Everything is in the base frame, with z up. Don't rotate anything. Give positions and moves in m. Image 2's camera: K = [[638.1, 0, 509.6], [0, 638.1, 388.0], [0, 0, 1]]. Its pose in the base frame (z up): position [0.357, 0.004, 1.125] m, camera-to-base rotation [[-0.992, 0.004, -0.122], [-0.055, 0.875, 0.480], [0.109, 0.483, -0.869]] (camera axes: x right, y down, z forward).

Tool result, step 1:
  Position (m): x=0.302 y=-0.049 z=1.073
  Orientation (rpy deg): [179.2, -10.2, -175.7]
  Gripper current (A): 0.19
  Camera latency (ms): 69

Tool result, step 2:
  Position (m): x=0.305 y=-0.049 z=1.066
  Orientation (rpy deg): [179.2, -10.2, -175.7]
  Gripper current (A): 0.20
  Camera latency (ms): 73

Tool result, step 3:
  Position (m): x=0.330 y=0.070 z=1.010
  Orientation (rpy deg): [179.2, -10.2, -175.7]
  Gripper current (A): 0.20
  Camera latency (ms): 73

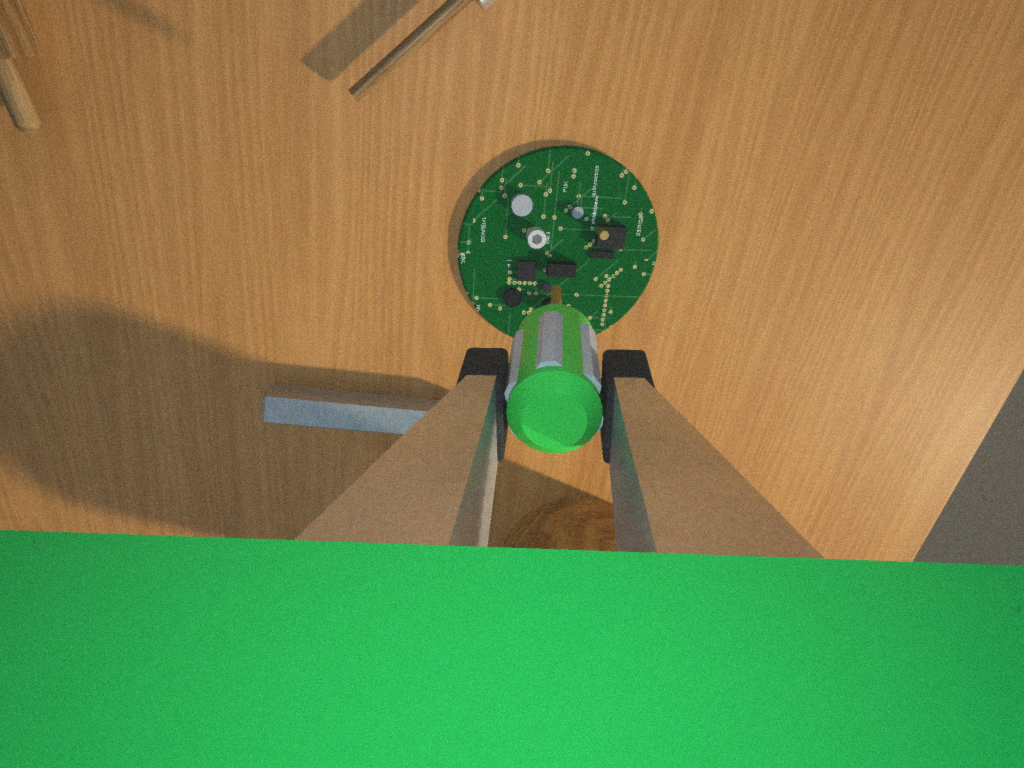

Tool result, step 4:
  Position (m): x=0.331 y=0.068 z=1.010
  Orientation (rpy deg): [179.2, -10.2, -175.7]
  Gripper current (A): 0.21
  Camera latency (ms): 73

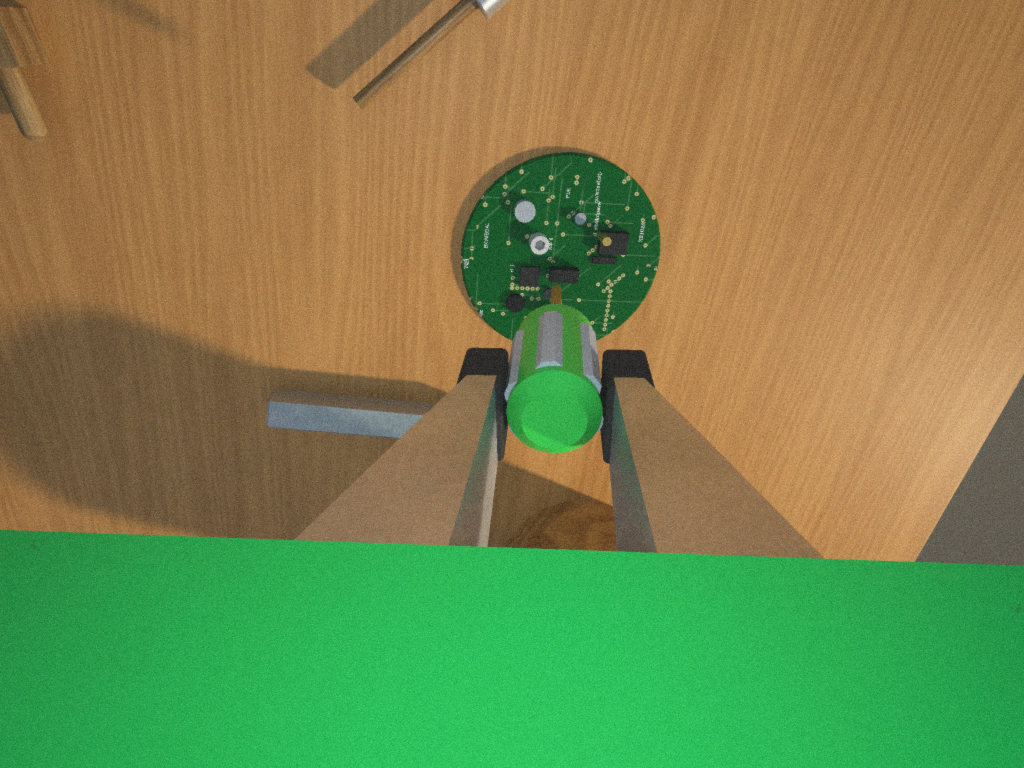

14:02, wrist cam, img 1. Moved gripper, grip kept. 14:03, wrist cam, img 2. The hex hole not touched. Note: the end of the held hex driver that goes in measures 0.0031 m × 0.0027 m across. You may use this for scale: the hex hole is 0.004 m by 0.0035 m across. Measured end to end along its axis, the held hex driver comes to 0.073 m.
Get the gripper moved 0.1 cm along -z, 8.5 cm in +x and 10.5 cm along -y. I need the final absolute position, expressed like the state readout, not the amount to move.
x=0.416 y=-0.037 z=1.009

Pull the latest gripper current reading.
0.21 A
